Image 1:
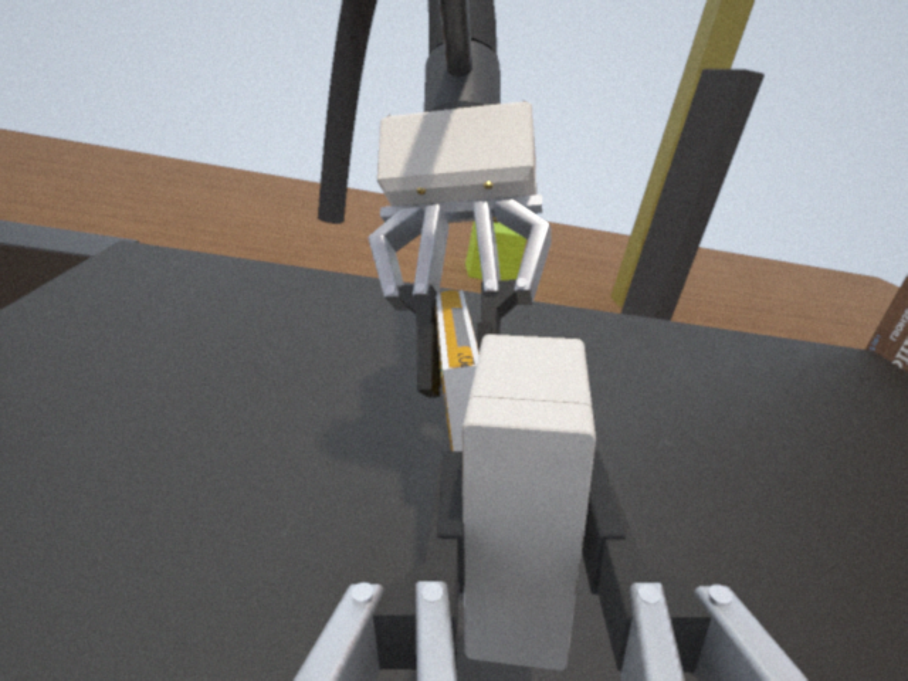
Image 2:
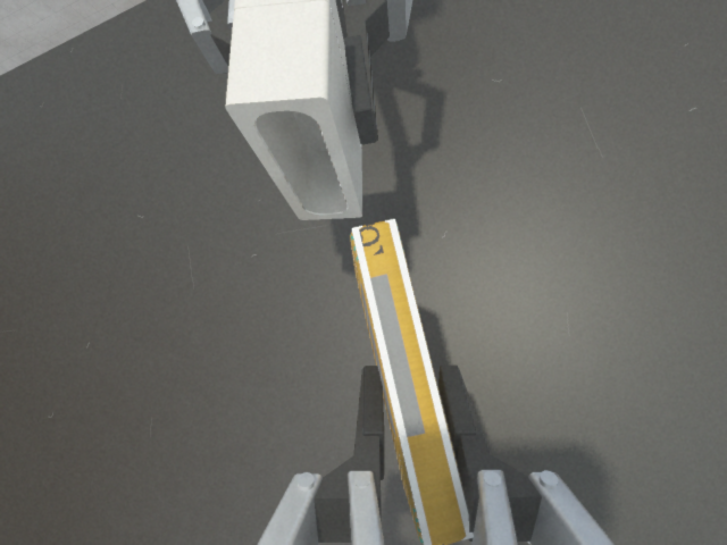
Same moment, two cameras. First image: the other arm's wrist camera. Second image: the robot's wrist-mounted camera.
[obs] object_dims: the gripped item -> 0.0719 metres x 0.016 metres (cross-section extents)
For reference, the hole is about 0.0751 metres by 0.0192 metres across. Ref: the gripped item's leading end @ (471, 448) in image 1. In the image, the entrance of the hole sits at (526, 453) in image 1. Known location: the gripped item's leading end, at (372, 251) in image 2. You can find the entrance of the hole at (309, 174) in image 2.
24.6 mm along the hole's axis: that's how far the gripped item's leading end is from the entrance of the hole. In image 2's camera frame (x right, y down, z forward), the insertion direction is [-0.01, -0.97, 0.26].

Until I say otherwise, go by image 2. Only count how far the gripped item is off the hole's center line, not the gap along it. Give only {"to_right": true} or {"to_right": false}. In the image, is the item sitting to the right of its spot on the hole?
{"to_right": true}
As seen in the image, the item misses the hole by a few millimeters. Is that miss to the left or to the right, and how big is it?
To the right, 24.2 mm
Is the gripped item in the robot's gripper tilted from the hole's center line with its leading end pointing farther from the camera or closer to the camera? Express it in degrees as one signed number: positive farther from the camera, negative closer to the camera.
-3
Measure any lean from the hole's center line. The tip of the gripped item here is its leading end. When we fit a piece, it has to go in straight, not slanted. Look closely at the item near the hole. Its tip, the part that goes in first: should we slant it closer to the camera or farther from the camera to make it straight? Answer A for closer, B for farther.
B
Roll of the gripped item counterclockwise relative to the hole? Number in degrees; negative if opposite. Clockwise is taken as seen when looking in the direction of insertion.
-6
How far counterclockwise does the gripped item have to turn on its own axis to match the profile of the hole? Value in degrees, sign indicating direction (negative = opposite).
6
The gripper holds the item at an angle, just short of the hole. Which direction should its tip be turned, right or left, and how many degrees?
Right, 13 degrees
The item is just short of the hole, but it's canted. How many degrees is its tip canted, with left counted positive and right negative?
+13°
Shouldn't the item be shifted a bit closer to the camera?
Yes
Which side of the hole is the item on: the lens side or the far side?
the far side
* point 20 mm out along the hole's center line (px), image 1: (528, 418)
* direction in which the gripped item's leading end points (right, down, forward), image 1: [0.07, 0.38, -0.92]
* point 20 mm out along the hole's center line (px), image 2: (308, 224)
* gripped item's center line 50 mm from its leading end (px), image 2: (402, 377)
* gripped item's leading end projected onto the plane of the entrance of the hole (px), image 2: (371, 194)
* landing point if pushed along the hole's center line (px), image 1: (462, 491)
